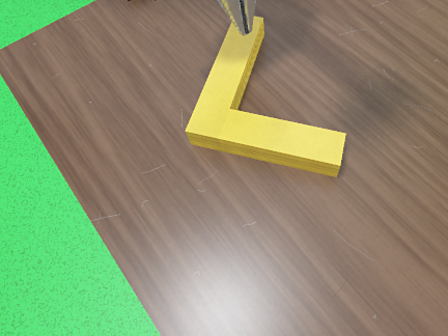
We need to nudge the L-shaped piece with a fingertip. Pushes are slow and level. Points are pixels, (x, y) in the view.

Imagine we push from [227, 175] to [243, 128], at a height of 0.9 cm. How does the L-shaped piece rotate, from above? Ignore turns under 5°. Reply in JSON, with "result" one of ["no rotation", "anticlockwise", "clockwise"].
{"result": "no rotation"}
